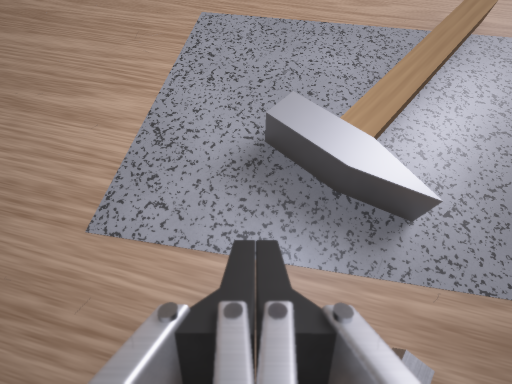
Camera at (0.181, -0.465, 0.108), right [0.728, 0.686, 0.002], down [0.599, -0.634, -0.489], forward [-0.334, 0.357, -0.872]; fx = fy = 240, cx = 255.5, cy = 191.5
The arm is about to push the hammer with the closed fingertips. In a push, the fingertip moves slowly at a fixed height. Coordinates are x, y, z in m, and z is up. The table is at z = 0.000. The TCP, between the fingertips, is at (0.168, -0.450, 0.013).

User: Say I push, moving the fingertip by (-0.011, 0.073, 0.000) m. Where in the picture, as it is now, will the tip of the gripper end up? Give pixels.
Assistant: (338, 145)

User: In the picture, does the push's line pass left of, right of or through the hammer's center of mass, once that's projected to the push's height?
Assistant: Through it

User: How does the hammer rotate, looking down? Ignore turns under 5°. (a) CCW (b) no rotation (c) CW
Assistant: b
